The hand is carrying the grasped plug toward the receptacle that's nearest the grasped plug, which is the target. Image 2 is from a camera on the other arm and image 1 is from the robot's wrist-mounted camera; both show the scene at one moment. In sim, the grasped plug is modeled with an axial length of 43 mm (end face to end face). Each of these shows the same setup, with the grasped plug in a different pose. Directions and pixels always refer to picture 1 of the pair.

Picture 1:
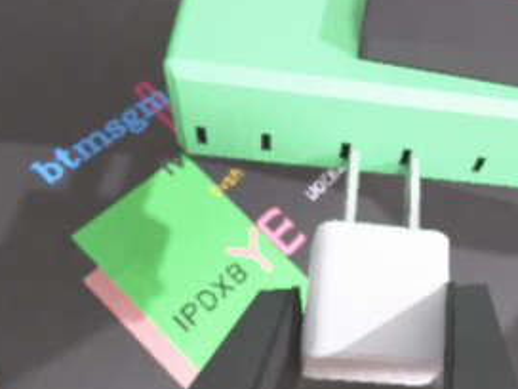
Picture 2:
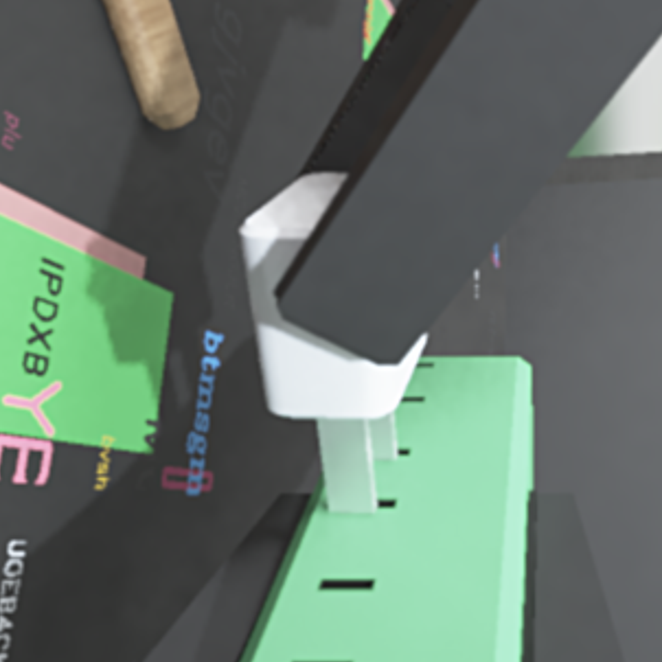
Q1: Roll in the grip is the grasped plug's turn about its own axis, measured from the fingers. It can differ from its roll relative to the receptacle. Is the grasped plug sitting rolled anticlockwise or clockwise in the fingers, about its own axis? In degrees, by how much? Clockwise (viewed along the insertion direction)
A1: 18.3° clockwise

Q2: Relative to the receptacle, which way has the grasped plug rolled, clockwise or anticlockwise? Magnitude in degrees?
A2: 3.2° clockwise

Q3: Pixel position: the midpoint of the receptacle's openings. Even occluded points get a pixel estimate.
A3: (375, 153)

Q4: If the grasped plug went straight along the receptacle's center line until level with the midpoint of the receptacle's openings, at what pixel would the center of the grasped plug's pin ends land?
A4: (383, 159)

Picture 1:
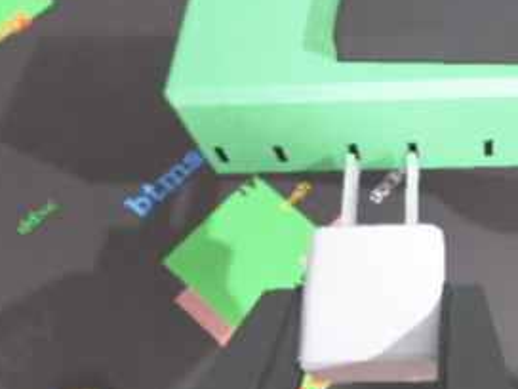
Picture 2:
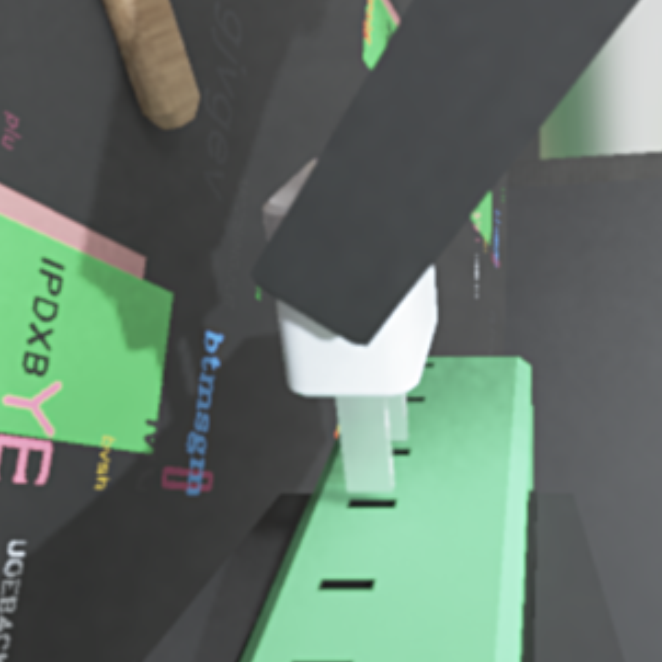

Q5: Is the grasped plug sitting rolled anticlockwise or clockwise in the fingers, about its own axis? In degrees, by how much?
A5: 0.0°

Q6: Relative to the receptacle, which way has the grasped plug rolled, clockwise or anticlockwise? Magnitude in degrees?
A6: 0.0°

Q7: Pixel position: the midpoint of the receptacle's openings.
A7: (383, 151)

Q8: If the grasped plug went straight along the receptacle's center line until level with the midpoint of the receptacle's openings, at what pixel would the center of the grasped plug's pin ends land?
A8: (383, 151)
